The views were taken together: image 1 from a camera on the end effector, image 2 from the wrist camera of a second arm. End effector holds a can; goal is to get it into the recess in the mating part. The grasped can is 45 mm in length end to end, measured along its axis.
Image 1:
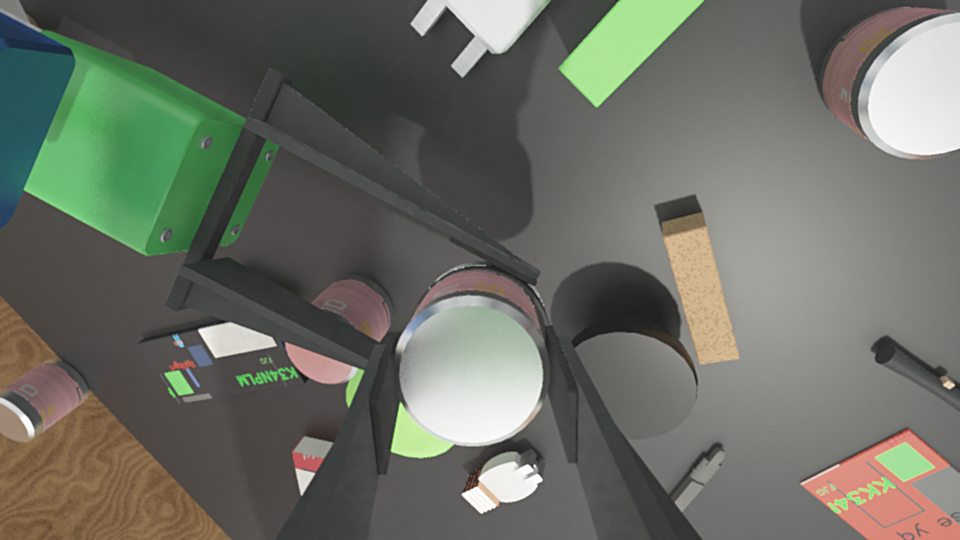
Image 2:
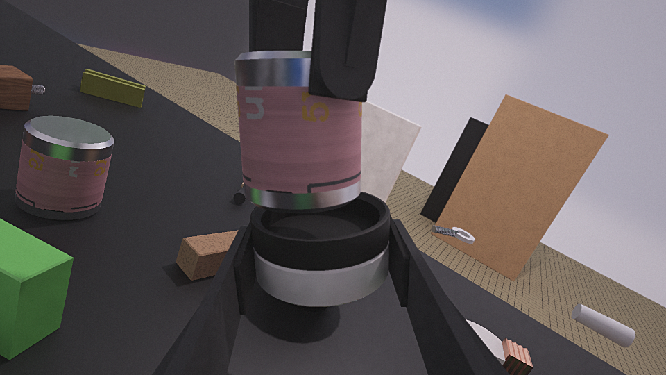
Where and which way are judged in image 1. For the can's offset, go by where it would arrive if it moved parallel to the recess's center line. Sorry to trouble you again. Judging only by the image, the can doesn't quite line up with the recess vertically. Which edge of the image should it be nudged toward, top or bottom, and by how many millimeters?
Bottom, 7 mm
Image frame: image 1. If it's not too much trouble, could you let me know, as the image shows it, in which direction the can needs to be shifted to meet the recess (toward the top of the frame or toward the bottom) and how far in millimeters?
Toward the bottom of the frame, 7 mm
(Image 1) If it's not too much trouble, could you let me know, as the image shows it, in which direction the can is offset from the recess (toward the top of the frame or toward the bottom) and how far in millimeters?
Toward the top of the frame, 7 mm
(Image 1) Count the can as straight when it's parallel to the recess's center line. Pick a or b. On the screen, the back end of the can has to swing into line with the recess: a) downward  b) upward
b
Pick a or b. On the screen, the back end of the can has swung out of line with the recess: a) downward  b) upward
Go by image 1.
a
